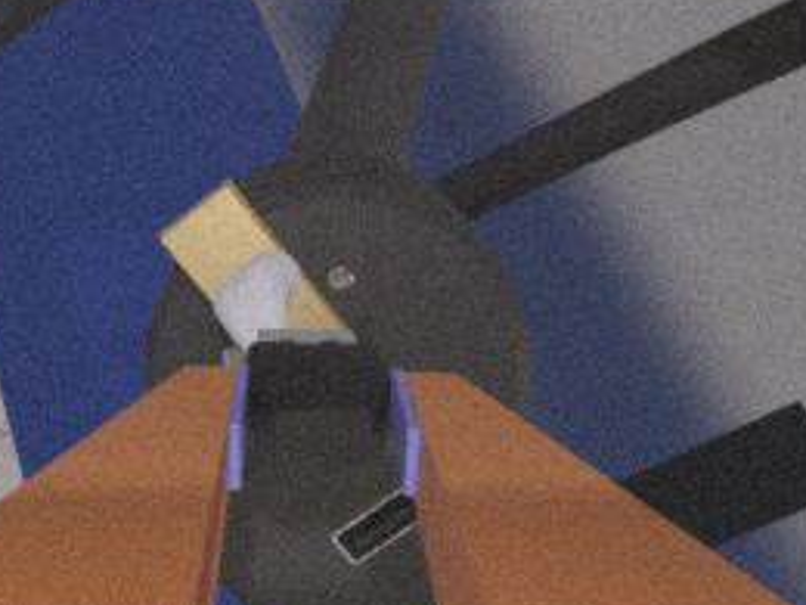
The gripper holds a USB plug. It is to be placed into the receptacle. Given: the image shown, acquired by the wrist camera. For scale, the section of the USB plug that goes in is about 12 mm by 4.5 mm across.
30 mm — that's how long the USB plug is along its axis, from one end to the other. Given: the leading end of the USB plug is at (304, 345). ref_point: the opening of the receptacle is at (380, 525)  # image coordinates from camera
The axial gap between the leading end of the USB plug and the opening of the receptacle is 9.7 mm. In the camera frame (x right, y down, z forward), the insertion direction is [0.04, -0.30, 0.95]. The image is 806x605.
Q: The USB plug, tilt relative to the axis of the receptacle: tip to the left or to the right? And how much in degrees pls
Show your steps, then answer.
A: Tip at (304, 345)
20 mm back along its center line: (316, 402)
If it were straight, that would be at (305, 400)
The difference has a component of 10.3 px to the right
At about 9.16 px/mm, that's 10.3 / 9.16 = 1.1 mm
Its tail end leans asin(1.1 / 20) = 3° that way, so its tip points to the left
Answer: Left, 3°

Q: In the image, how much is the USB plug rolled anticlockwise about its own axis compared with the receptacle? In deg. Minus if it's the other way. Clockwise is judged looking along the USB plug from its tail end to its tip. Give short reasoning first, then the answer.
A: Across its tip, its midline runs from (257, 344) to (351, 345)
Matched to the receptacle, that would run from (267, 373) to (342, 316)
So it's rolled about 40° clockwise
Answer: -40

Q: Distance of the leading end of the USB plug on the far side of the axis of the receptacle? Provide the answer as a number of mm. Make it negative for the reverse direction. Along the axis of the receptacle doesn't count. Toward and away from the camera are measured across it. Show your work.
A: Tip at (304, 345), receptacle at (380, 525)
Gap along the axis ≈ 9.7 mm
Pushed straight in, it lands at (304, 323)
Its miss has a component of 208.8 px nearer to the camera
Scale that way ≈ 6.69 px/mm
Offset = 208.8 / 6.69 = 31.2 mm
Answer: -31.2

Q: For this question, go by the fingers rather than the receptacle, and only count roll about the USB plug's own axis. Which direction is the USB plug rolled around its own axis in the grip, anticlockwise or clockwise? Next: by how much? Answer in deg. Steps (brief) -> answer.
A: Across its tip, its midline runs from (257, 344) to (351, 345)
Square in the fingers, that would run from (257, 344) to (351, 345)
So it's rolled about 0°
Answer: 0°

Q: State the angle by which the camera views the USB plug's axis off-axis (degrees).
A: 19°

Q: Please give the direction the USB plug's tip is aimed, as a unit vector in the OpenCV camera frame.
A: [-0.02, -0.31, 0.95]
